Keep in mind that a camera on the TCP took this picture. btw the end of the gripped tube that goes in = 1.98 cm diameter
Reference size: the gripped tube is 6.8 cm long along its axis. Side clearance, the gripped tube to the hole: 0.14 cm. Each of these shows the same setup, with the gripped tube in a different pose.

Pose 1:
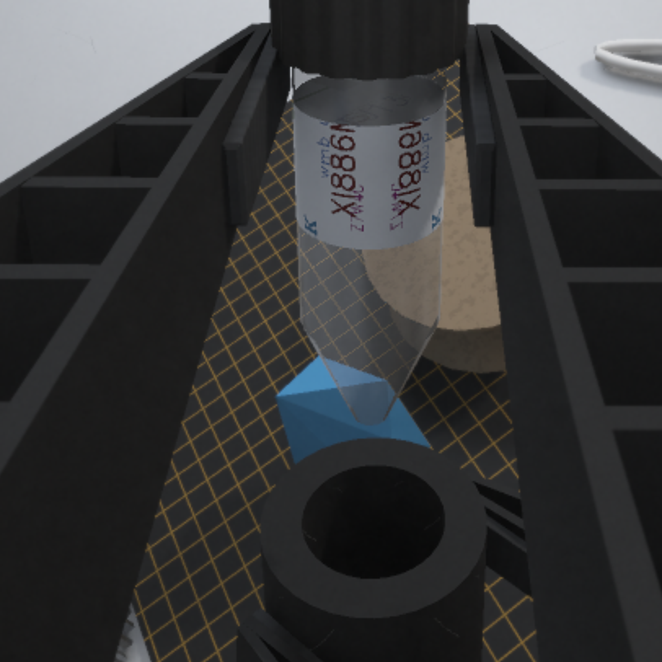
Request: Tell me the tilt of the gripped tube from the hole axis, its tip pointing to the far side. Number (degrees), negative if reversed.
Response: -1
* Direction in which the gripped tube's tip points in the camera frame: [-0.01, 0.93, 0.36]
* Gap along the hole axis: 22.3 mm

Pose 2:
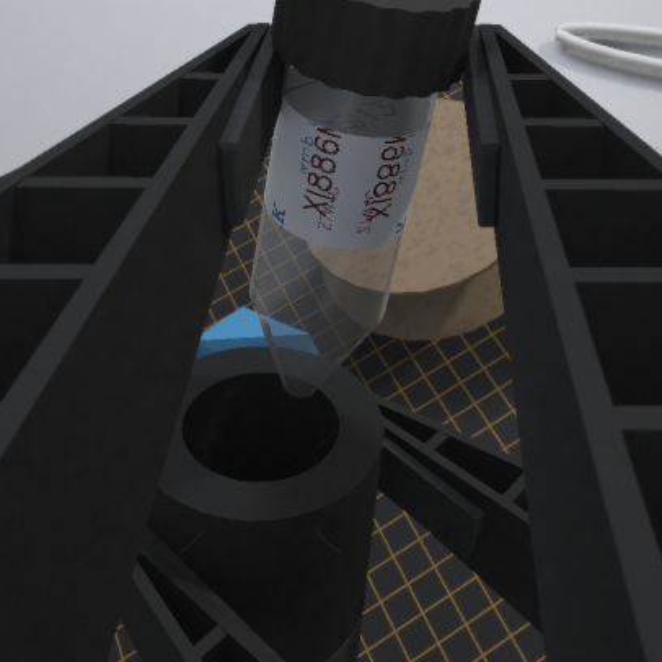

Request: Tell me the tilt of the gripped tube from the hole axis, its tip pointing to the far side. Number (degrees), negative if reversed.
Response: 5
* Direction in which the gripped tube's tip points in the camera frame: [-0.20, 0.87, 0.44]
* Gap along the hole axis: 1.3 mm

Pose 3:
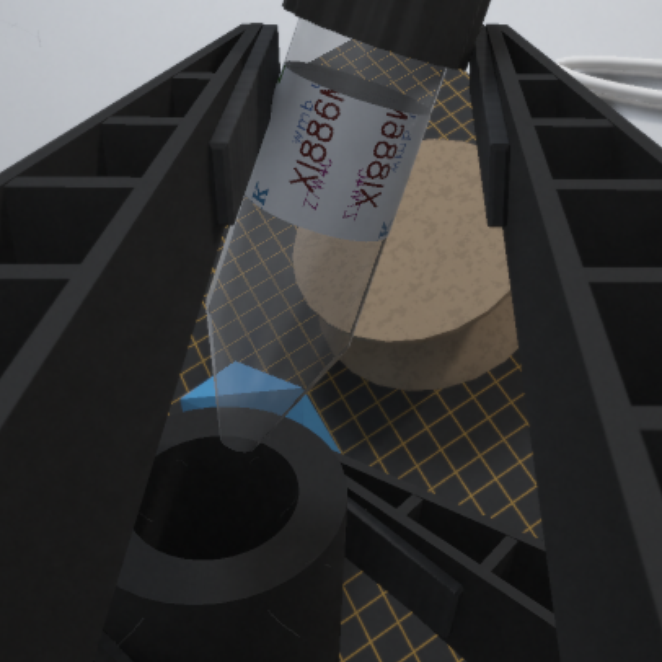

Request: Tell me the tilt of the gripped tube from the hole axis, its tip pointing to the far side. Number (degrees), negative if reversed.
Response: -9
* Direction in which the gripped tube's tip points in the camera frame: [-0.32, 0.94, 0.12]
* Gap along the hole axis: 6.8 mm

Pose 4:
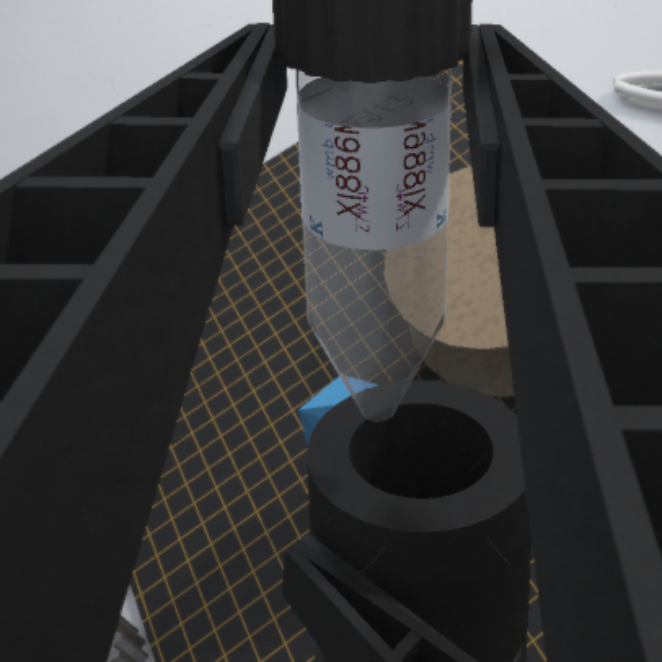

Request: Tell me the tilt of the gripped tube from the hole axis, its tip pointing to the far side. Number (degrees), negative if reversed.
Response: 4
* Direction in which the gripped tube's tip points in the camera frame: [0.00, 0.93, 0.37]
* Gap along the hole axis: 10.7 mm

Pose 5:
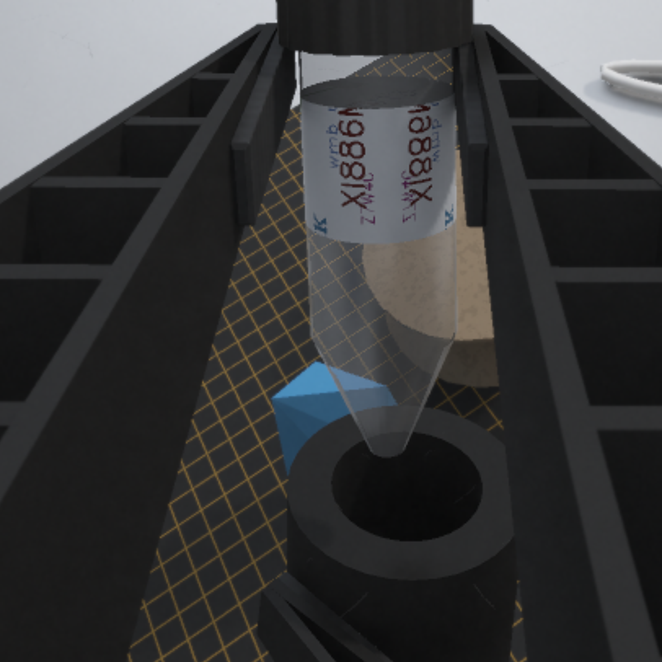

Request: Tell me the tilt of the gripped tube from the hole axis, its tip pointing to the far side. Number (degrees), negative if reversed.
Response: -8
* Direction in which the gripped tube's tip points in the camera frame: [0.02, 0.98, 0.21]
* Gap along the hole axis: 12.3 mm

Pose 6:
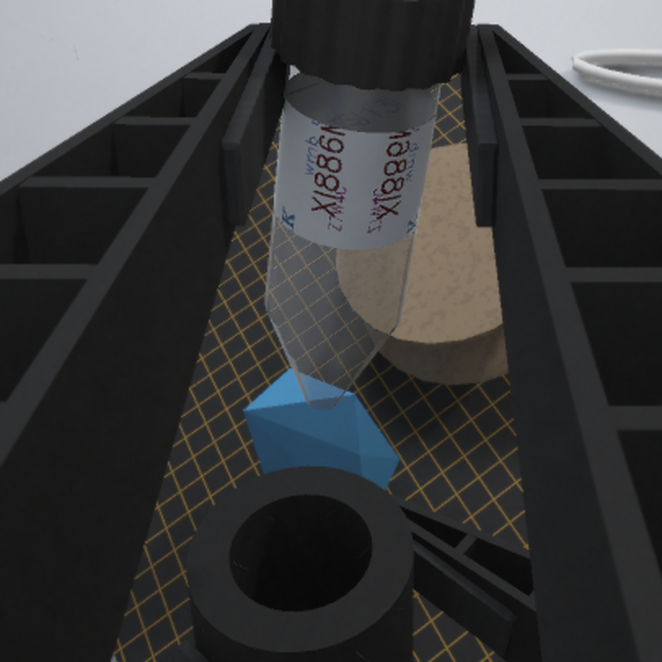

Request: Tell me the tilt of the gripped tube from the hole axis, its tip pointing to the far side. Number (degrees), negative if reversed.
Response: 3
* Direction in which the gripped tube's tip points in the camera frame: [-0.14, 0.90, 0.41]
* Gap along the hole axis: 27.7 mm

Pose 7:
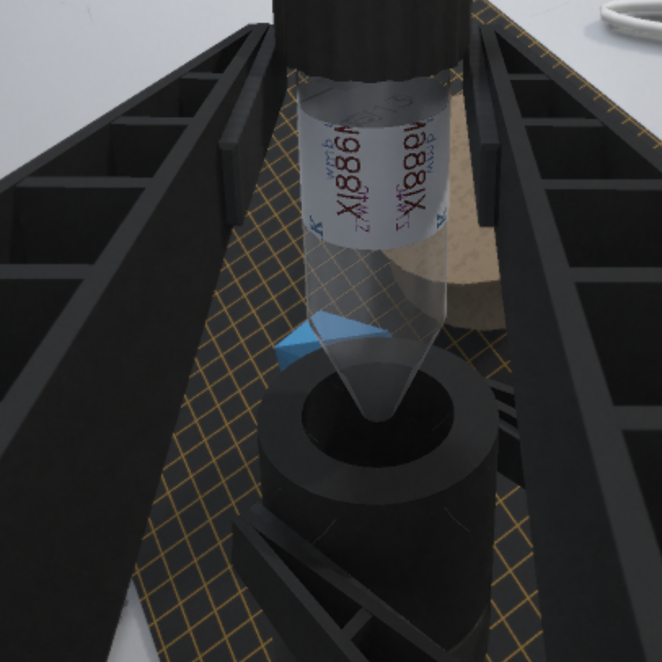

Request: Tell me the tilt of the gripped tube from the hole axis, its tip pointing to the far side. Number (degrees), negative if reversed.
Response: 0
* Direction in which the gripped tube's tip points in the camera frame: [0.00, 0.93, 0.37]
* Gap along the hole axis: 0.2 mm
